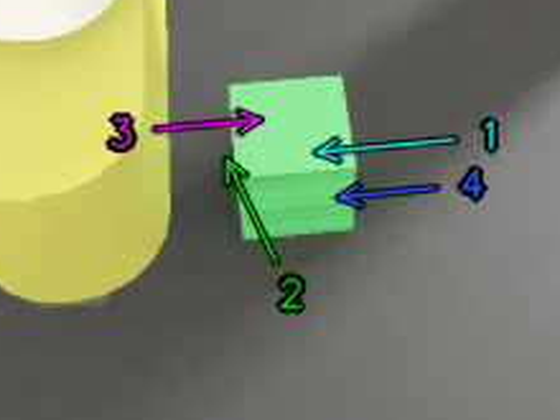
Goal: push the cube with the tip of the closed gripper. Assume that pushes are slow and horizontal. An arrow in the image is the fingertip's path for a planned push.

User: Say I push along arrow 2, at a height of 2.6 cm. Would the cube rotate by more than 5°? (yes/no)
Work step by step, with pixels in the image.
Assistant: The push goes from [275, 261] to [227, 160].
In the image, it goes mostly up.
The center of mass is at [292, 158]. Projected to the push's height, it's at [291, 146].
The push's line passes left of the center of mass.
Pushing up, left of the center of mass, turns it clockwise.
Answer: yes
